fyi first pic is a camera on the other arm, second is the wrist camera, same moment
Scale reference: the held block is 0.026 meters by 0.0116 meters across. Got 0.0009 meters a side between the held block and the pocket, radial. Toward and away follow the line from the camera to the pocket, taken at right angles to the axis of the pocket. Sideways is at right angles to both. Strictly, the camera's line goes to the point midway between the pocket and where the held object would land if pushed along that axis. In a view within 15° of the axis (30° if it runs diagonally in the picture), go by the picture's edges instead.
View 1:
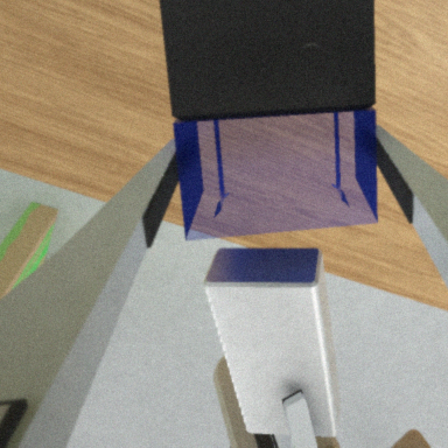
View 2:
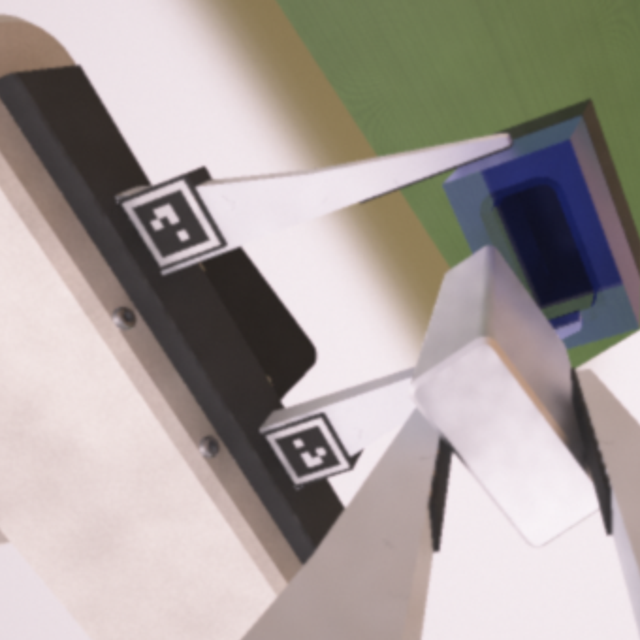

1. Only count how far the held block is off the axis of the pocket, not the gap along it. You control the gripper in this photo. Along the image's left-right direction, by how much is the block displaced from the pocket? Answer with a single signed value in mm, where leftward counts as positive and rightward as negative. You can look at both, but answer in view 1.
+5.2 mm
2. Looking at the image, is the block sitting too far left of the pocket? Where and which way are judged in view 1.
Yes
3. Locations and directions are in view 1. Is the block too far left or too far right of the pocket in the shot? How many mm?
Left, 5.2 mm
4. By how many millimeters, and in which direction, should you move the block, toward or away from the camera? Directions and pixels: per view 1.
8.2 mm away from the camera
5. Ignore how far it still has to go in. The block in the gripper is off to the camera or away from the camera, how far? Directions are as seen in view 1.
To the camera, 8.2 mm.
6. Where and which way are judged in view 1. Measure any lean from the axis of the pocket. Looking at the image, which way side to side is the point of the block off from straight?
Left
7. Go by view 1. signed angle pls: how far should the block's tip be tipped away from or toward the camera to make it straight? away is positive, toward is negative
+14°
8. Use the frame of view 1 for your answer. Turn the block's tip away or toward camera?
away
